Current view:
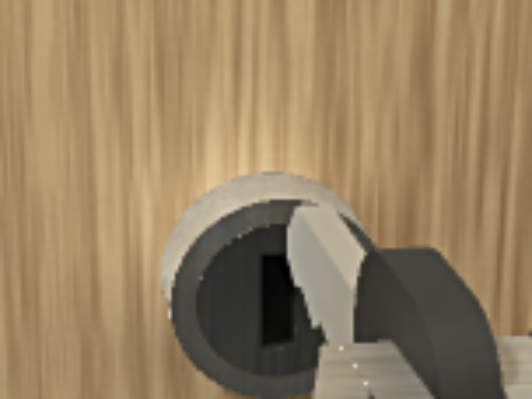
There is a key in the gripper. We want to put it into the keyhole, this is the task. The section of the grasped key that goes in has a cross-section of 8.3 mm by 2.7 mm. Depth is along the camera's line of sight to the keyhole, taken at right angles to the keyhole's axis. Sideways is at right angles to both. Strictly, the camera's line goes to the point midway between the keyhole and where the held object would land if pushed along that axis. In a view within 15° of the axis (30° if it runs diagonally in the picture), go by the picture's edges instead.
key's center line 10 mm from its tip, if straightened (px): (327, 287)
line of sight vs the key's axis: 24.4°
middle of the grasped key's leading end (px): (304, 241)
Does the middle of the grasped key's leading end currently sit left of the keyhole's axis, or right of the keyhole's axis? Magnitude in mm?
right, 4.0 mm
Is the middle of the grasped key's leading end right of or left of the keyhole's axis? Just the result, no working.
right
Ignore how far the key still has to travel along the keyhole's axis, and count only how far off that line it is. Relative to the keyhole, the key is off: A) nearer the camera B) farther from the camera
A
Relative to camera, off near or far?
Near
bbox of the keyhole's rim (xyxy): [260, 252, 297, 348]
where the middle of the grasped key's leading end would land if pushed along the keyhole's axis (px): (286, 206)
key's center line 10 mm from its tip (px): (333, 287)
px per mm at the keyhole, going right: 11.7
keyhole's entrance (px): (278, 300)
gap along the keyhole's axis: 8.4 mm
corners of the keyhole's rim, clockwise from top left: (260, 254), (297, 252), (296, 346), (260, 348)
